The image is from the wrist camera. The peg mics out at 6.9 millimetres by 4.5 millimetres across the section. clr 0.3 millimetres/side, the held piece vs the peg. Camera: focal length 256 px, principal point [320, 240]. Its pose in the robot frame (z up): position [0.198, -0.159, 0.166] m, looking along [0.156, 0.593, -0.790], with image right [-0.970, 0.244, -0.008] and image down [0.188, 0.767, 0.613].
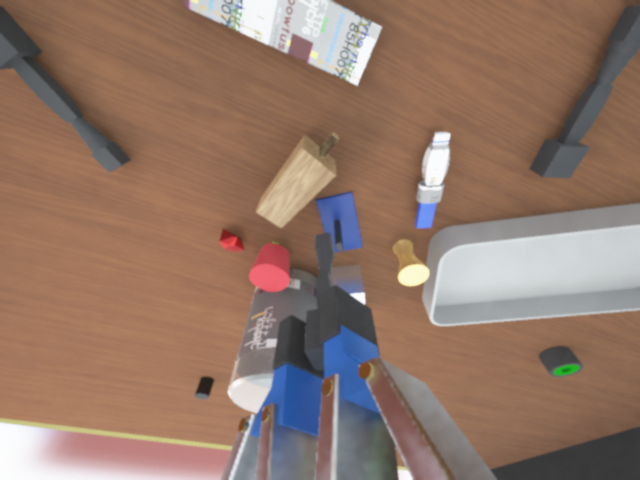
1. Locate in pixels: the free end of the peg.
[339, 247]
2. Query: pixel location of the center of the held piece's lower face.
[324, 240]
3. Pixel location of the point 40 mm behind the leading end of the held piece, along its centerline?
[325, 285]
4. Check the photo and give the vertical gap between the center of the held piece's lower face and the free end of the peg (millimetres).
0 mm
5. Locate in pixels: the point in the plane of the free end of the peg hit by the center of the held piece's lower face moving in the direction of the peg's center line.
[324, 240]
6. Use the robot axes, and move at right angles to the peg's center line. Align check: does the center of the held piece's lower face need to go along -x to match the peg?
Yes
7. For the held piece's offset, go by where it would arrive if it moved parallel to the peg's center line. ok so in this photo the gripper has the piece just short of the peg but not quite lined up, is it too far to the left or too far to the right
too far to the left
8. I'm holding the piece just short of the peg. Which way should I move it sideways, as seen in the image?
Right.
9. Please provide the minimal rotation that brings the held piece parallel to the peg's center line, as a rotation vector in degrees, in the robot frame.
[0, 0, 0]
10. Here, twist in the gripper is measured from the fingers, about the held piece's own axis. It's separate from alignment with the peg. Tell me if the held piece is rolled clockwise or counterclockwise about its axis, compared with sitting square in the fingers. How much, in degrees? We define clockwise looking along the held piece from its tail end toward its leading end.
Clockwise, 31.9 degrees
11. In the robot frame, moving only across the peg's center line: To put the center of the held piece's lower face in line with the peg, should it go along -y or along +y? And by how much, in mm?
+y, 8 mm
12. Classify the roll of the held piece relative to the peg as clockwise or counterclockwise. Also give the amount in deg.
Counterclockwise, 0.4 degrees
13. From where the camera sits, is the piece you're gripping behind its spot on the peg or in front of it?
In front
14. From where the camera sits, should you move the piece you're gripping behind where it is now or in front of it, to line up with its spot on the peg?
Behind
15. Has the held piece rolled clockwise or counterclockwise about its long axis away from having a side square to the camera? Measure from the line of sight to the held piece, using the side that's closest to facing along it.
Counterclockwise
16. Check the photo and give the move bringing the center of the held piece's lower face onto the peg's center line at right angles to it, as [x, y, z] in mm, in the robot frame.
[-8.3, 8.0, 0.0]
